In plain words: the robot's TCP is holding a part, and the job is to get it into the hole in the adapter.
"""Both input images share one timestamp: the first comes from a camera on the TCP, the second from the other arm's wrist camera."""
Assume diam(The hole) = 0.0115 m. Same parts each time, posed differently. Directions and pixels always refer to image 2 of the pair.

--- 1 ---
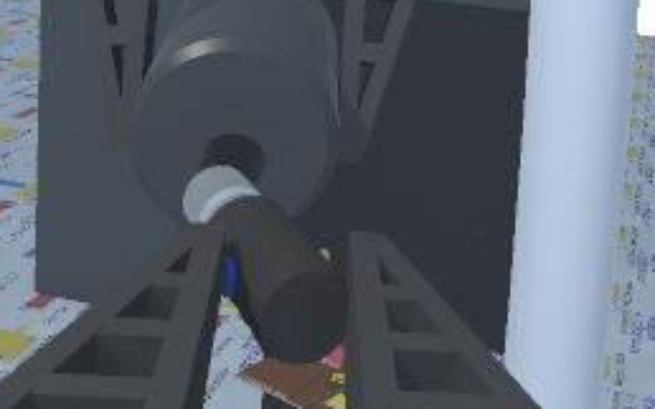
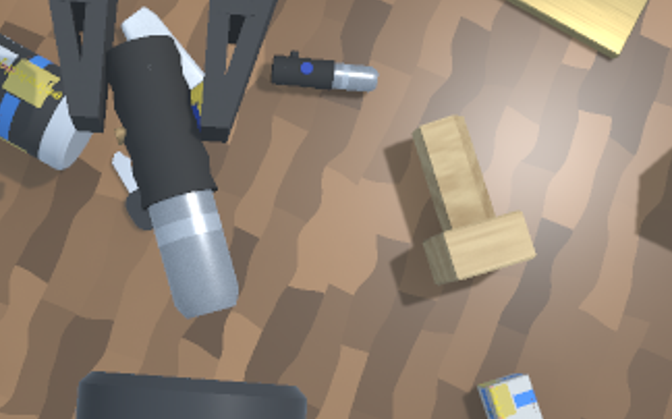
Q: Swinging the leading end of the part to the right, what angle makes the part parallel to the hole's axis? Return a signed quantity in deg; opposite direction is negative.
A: -20
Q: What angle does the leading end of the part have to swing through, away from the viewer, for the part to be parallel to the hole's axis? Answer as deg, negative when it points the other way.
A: -4
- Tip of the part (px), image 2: (211, 312)
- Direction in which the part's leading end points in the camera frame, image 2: [0.27, 0.96, -0.06]

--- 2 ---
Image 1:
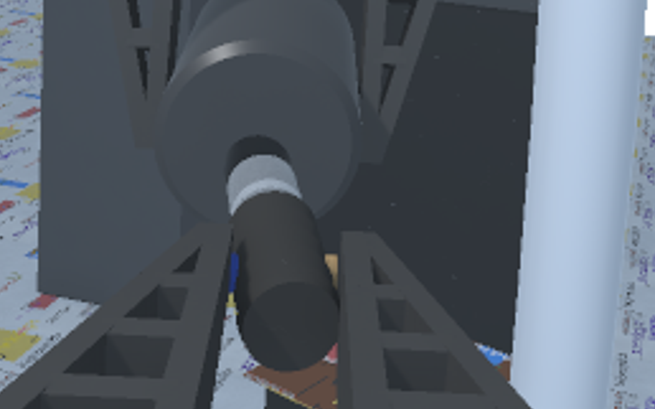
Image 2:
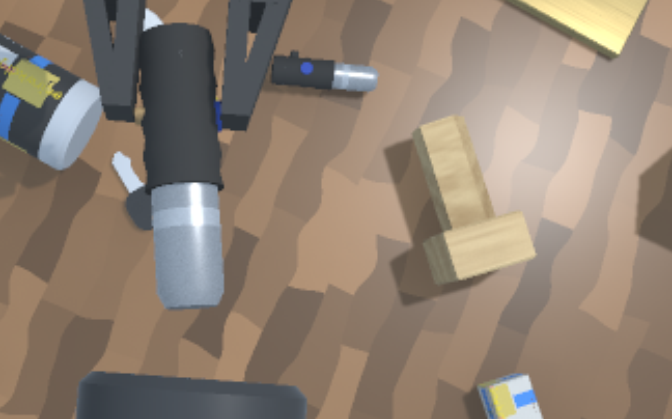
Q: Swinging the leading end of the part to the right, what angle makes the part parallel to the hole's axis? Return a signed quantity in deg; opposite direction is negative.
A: -8
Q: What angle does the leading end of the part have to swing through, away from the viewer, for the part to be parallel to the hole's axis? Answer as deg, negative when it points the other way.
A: 0
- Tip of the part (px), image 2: (191, 307)
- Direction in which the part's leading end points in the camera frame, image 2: [0.07, 0.99, -0.14]

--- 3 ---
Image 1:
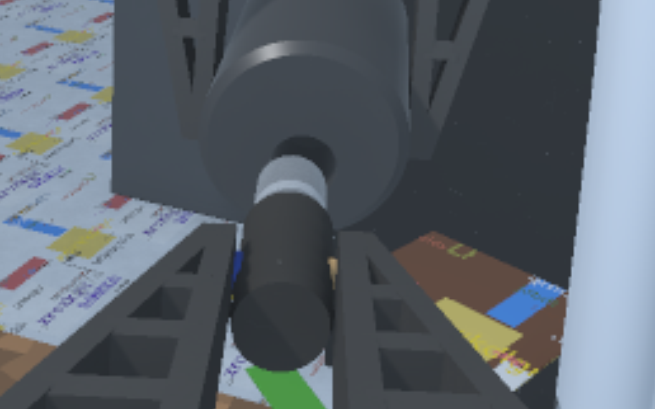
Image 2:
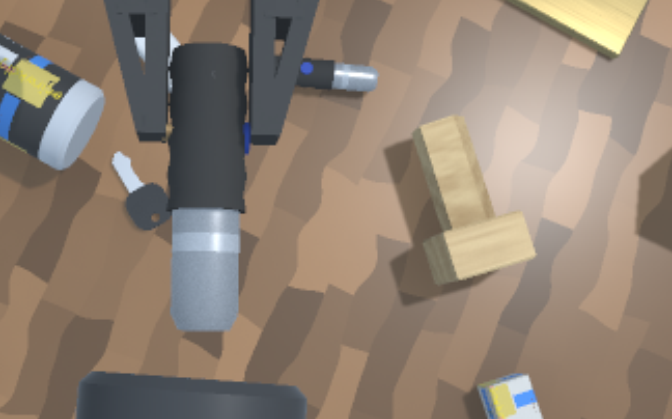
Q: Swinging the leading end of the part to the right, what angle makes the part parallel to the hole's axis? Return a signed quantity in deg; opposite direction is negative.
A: -3
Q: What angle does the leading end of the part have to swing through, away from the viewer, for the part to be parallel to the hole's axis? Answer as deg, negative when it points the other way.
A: -5
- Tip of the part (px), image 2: (203, 330)
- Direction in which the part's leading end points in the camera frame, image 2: [-0.02, 1.00, -0.05]

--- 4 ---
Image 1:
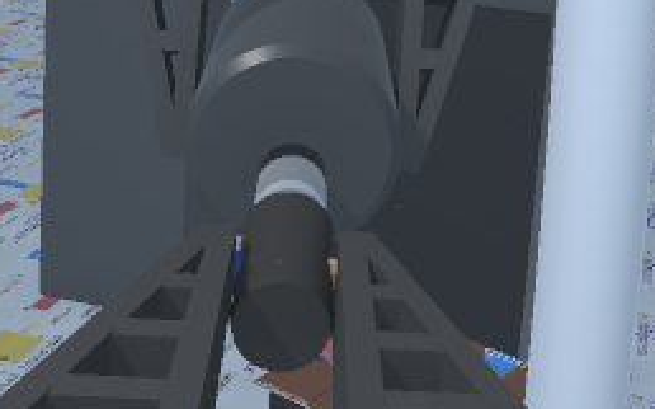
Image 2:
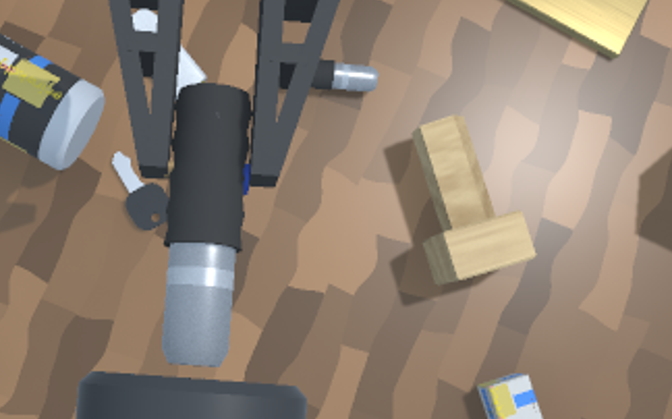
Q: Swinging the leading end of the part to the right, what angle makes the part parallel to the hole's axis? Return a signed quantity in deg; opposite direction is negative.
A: 0
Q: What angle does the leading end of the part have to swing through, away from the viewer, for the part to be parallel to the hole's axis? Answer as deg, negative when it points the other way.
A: 0
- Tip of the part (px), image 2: (193, 365)
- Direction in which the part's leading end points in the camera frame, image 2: [-0.07, 0.99, -0.14]
